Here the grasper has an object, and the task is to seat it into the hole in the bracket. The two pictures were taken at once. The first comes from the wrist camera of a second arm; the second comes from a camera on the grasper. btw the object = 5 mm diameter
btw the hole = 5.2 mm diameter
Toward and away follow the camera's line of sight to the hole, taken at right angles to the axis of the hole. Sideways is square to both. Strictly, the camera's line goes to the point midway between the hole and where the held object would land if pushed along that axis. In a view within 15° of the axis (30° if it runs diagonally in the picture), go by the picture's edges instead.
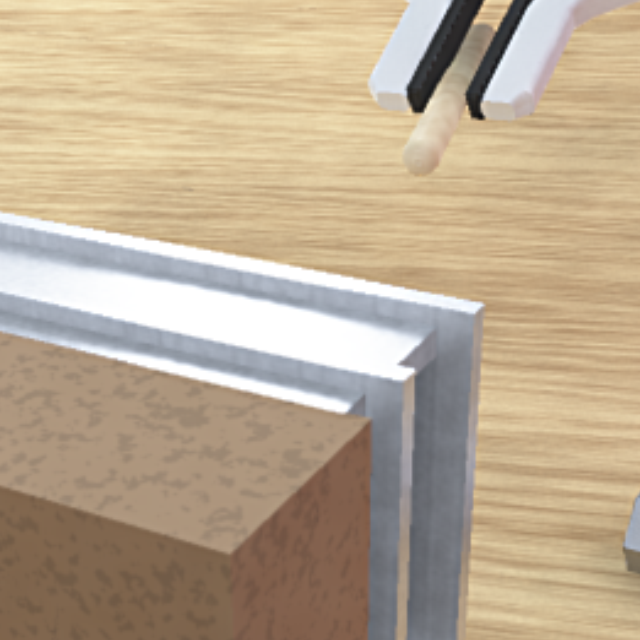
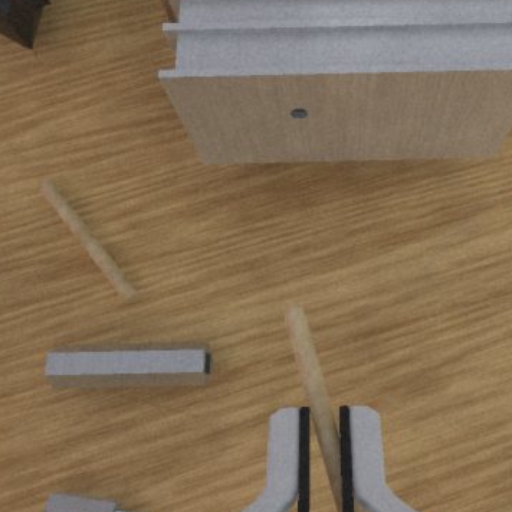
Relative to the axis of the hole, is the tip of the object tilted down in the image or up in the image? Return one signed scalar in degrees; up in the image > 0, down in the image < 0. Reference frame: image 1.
-10

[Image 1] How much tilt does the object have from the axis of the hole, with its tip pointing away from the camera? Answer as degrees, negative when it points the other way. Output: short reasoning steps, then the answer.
Tip at (418, 162)
50 mm back along its center line: (474, 52)
If it were straight, that would be at (562, 54)
The difference has a component of 64.0 px away from the camera
At about 6.33 px/mm, that's 64.0 / 6.33 = 10.1 mm
Its rear end leans asin(10.1 / 50) = 12° that way, so its tip points toward the camera
Answer: -12

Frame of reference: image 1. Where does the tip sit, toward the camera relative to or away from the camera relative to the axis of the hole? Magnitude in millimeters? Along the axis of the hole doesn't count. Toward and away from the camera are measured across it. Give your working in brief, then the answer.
Image 1: tip at (418, 162), hole at (172, 403)
Image 2: tip at (291, 305), hole at (299, 113)
Let g be the gap along the axis, d the offset away from image 1's camera, and s the offset downward in image 1
s ≈ -4.7 mm
In image 1 it looks 44.0 mm out along the axis: 0.68 g - 0.73 d - 0.01 s = 44.0
In image 2 it looks 45.3 mm out along the axis: 0.85 g + 0.33 d + 0.42 s = 45.3
Solving: g = 58.0 mm, d = -6.2 mm
Answer: 6.2 mm toward
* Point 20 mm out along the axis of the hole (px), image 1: (264, 330)
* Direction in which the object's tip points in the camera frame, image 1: [-0.33, 0.53, -0.78]
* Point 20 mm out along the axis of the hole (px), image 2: (299, 177)
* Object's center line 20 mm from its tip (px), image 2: (314, 386)
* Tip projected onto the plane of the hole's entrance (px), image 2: (292, 98)
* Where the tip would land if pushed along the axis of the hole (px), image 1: (179, 342)
